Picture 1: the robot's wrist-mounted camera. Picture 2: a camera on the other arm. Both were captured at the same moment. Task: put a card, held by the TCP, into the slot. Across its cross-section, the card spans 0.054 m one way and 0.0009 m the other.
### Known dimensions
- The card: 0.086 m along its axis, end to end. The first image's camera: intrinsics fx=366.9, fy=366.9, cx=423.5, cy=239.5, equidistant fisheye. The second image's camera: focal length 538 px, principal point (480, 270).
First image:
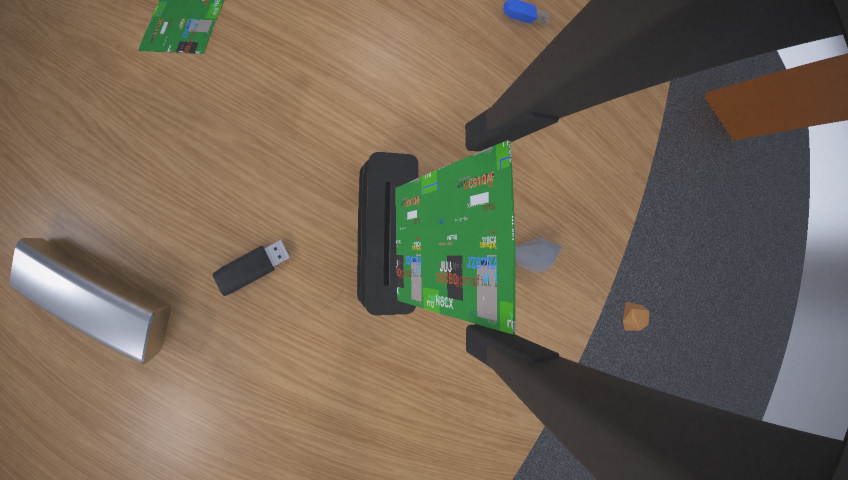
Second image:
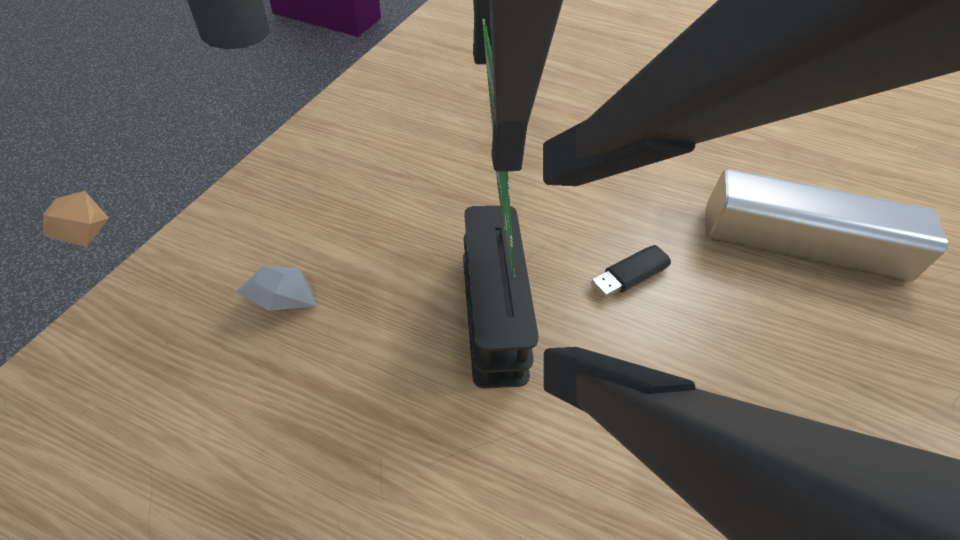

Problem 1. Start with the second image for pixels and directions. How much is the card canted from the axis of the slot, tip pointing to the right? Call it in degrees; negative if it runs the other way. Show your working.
Tip at (505, 230)
50 mm back along its center line: (498, 144)
If it were straight, that would be at (516, 140)
The difference has a component of 16.4 px to the left
At about 2.59 px/mm, that's 16.4 / 2.59 = 6.3 mm
Its back end leans asin(6.3 / 50) = 7° that way, so its tip points to the right
So: 7

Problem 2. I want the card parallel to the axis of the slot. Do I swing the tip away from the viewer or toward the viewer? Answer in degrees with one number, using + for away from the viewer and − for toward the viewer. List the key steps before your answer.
If it were straight, the card would be seen about 44° from end-on
It's seen about 41° from end-on
Its back end leans 44 - 41 = 3° toward the viewer, so its tip points away from the viewer
So: -3

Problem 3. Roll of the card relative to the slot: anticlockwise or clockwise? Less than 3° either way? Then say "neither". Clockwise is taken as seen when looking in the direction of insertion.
neither

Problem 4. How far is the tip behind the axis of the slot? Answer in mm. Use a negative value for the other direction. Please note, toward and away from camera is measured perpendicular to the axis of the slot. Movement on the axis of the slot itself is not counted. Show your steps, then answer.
The second image: tip at (505, 230), slot at (503, 268)
The first image: tip at (396, 244), slot at (387, 233)
Let g be the gap along the axis, d the offset away from the second image's camera, and s the offset to the right in the second image
s ≈ -1.2 mm
In the second image it looks 17.7 mm out along the axis: 0.65 g + 0.76 d = 17.7
In the first image it looks 5.3 mm across the axis (down is positive): 0.96 d - 0.27 s = 5.3
Solving: g = 21.2 mm, d = 5.2 mm
So: 5.2
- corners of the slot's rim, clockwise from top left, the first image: (386, 181), (390, 182), (389, 285), (384, 285)
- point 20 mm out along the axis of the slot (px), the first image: (396, 233)
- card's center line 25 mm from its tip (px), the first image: (419, 242)
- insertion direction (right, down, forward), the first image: [-0.31, 0.00, 0.95]
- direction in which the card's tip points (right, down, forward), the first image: [-0.43, 0.03, 0.90]
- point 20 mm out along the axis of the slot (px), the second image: (507, 240)
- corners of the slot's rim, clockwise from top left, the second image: (495, 227), (500, 227), (513, 316), (507, 316)
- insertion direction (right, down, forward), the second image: [-0.04, 0.64, 0.77]
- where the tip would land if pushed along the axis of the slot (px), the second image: (502, 260)
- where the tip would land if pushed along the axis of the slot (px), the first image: (387, 243)
